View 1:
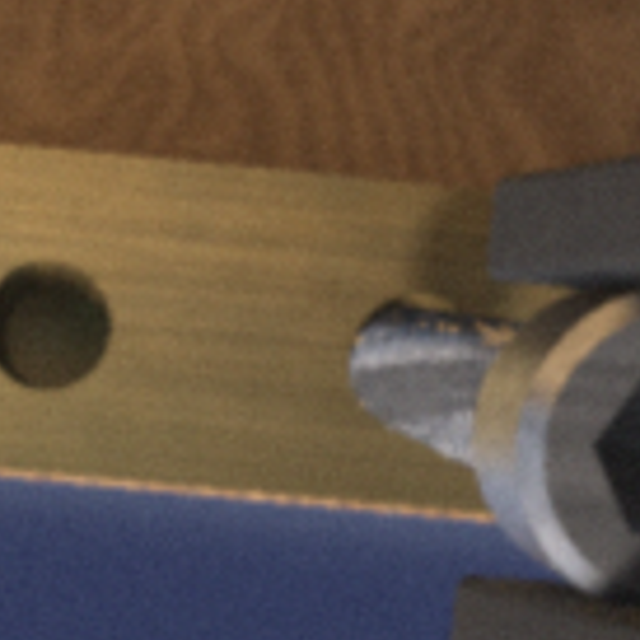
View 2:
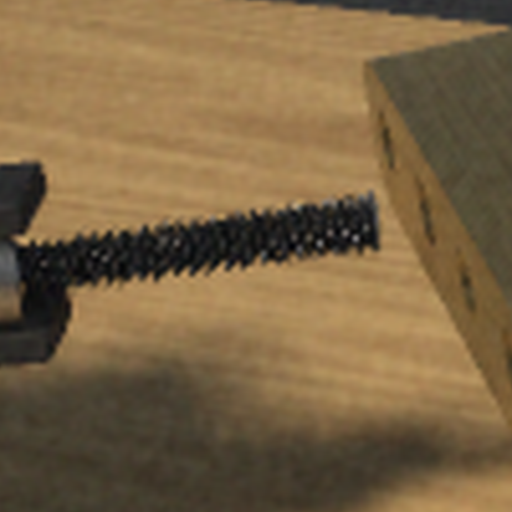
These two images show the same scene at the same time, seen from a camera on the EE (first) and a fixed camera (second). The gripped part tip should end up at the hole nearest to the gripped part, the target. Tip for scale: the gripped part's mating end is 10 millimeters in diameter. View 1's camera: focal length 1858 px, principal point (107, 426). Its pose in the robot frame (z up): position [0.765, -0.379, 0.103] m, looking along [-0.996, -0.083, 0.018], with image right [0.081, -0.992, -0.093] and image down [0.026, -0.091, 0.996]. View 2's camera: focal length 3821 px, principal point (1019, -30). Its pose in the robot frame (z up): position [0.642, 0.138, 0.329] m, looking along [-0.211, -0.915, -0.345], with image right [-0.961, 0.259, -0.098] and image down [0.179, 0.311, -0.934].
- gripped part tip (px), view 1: (409, 367)
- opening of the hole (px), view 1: (415, 359)
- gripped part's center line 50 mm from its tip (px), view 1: (597, 426)
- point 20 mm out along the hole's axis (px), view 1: (460, 354)
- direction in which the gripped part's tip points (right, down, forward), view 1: [-0.04, -0.09, 0.99]
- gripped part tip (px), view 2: (377, 220)
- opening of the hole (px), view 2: (425, 211)
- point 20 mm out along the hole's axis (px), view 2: (297, 240)
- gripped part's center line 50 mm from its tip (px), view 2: (45, 266)
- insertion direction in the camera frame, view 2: [0.94, -0.20, 0.29]
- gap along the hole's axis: 7.7 mm
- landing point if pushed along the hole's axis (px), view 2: (426, 209)
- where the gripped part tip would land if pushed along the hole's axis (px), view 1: (394, 368)
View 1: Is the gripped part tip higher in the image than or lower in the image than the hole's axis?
lower
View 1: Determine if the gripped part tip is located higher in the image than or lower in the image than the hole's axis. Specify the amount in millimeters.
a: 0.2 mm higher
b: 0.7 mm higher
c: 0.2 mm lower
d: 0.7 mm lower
d
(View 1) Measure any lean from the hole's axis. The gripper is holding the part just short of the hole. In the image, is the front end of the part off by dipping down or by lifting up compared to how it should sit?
up
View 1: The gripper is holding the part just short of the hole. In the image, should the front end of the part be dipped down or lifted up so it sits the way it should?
down
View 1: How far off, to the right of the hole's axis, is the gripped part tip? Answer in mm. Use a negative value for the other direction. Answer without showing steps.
-1.8
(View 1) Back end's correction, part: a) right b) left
b
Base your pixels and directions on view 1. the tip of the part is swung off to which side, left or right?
left
